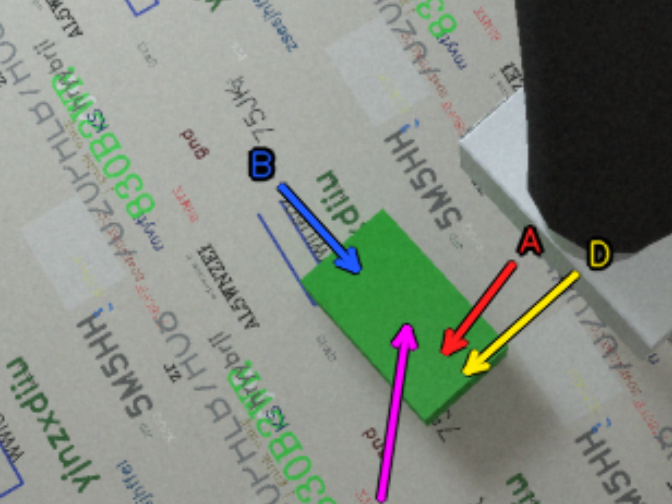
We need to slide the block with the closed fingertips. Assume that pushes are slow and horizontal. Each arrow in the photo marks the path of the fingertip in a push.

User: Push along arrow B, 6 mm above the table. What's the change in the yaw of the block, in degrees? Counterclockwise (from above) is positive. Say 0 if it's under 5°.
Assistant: 0
